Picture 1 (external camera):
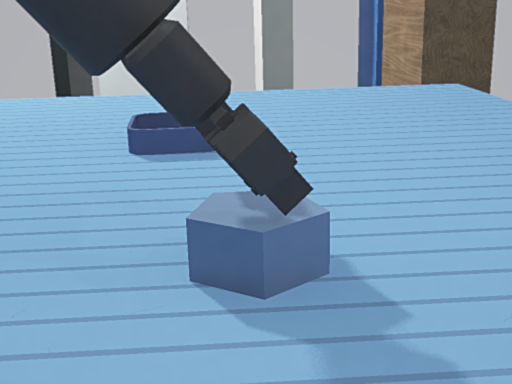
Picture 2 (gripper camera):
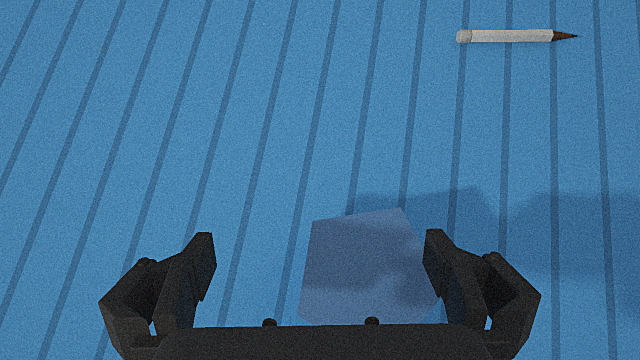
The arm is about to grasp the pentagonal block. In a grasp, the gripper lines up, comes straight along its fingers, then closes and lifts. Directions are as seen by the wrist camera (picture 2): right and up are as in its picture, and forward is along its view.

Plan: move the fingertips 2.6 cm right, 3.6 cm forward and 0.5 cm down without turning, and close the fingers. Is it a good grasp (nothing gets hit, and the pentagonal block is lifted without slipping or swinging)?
Yes
